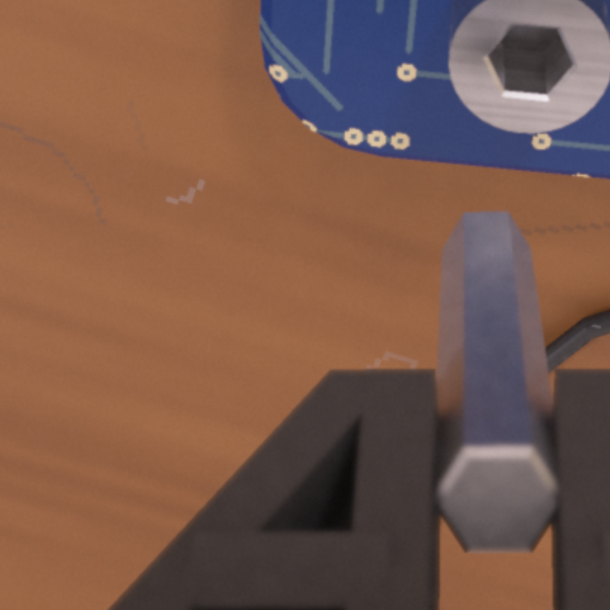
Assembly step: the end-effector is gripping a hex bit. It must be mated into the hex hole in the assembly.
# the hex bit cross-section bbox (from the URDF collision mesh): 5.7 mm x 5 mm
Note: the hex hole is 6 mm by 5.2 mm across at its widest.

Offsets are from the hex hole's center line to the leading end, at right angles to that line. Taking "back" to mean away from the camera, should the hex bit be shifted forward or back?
forward
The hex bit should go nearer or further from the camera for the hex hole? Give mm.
Nearer, 6 mm.
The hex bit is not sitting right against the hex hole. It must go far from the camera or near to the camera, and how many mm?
Near to the camera, by 6 mm.
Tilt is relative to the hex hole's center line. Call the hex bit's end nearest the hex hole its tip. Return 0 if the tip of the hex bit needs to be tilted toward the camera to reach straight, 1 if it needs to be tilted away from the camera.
0
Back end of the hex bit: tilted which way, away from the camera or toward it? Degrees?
Toward the camera, 17°
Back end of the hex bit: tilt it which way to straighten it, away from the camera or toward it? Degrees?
Away from the camera, 17°
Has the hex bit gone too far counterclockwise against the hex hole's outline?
Yes
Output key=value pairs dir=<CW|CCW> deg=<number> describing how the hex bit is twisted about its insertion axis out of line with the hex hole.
dir=CCW deg=7
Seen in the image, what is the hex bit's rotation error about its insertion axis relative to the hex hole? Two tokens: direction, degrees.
anticlockwise 7
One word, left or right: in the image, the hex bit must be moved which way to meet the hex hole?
right
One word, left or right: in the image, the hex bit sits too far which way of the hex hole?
left
